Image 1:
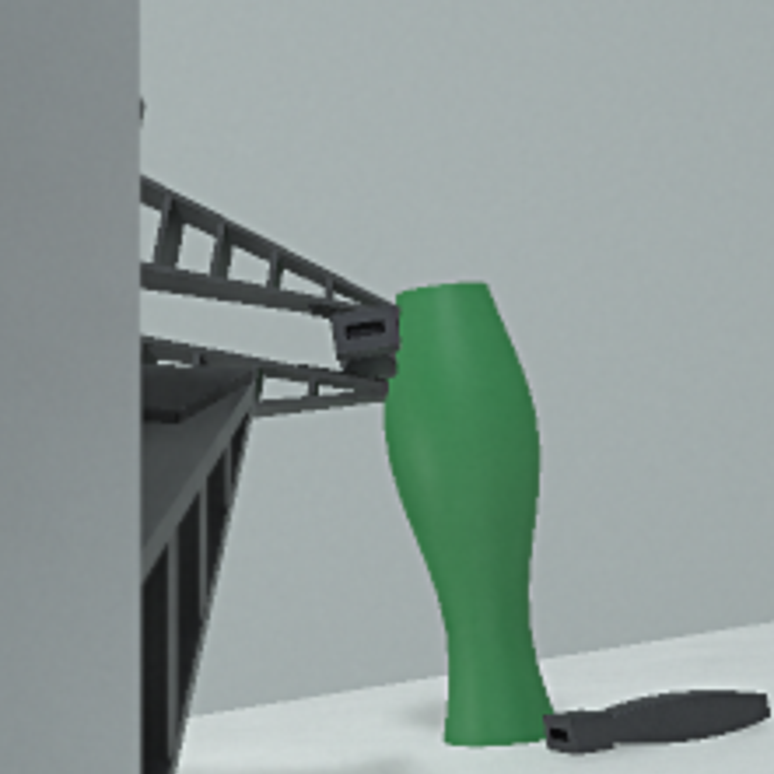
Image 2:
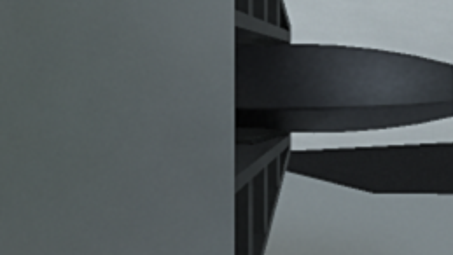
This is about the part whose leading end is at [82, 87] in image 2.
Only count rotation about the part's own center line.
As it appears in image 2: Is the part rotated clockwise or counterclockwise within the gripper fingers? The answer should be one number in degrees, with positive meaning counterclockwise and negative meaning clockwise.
-19.4

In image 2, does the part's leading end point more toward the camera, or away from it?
away

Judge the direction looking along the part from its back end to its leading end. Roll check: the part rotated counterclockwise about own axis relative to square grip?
no

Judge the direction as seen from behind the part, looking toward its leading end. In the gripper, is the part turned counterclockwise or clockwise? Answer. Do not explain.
clockwise
